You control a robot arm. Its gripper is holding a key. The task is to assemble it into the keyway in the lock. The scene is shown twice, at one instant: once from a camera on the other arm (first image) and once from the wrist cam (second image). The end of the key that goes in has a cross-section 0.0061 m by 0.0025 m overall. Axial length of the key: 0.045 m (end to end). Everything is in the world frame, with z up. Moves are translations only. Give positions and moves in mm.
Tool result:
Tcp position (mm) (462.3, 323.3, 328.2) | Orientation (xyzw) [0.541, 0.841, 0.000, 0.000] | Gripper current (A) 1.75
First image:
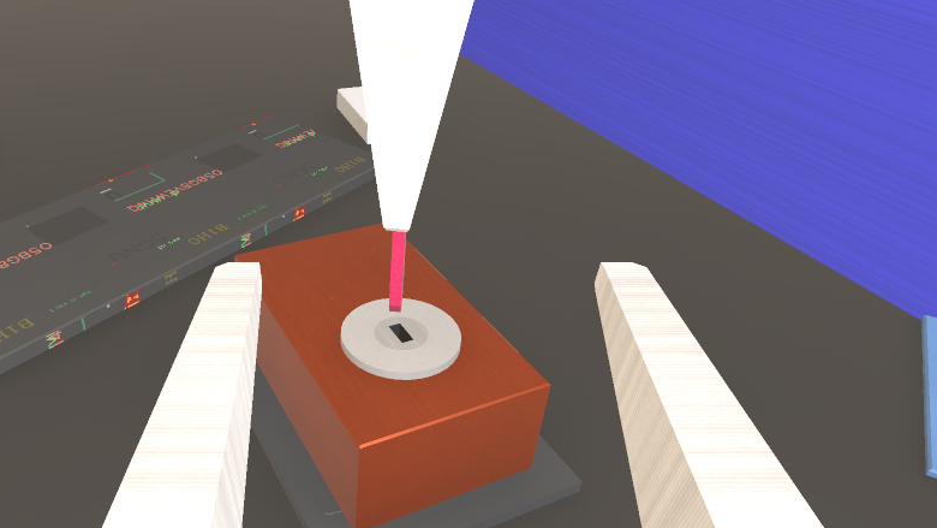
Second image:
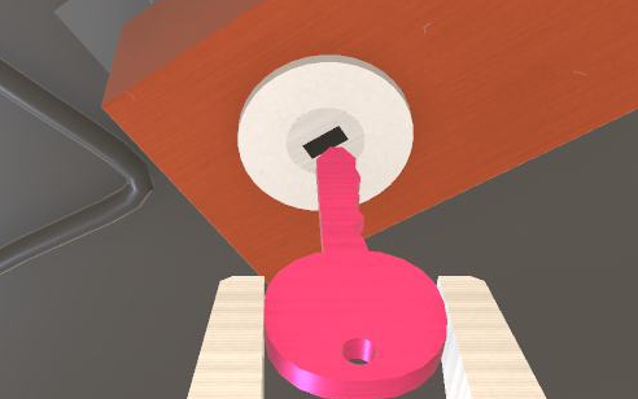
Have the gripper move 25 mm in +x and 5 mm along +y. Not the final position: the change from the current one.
(25.0, 5.0, 0.0)

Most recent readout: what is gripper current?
1.75 A
